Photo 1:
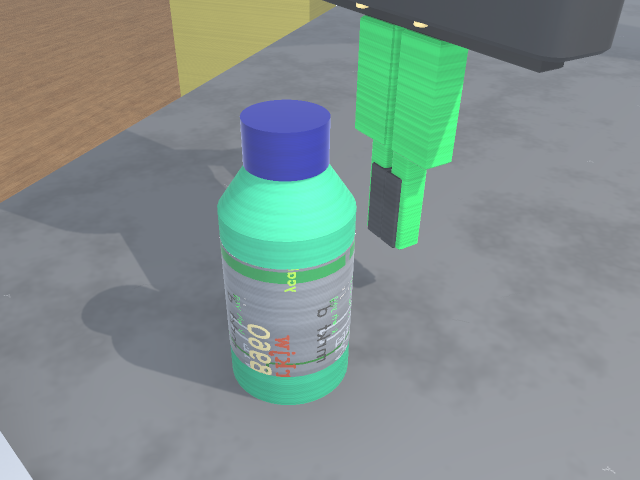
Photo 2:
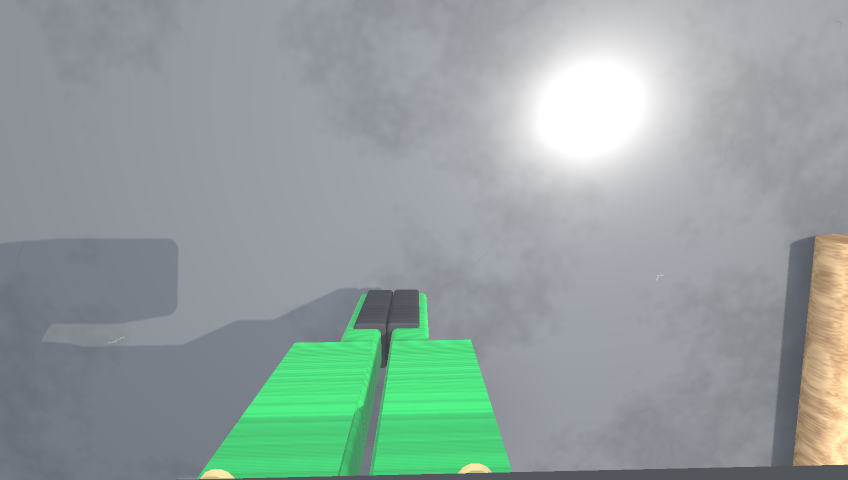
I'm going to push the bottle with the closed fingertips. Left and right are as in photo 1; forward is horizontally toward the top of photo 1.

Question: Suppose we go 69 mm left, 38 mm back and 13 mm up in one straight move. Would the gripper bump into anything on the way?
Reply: Yes
